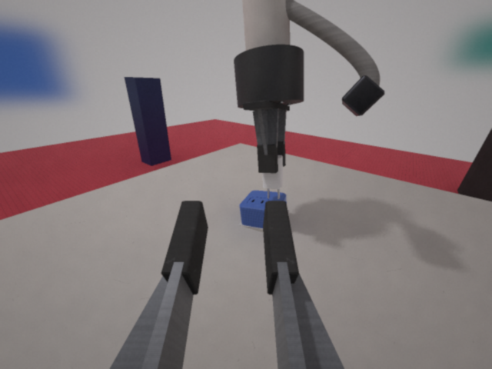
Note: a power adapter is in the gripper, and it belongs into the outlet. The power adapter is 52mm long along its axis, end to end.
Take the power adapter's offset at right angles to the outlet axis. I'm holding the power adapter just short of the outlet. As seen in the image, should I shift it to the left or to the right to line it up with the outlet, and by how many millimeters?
To the left, 20.6 mm

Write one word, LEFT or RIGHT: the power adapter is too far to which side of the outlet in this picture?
RIGHT

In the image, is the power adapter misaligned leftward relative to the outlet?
No
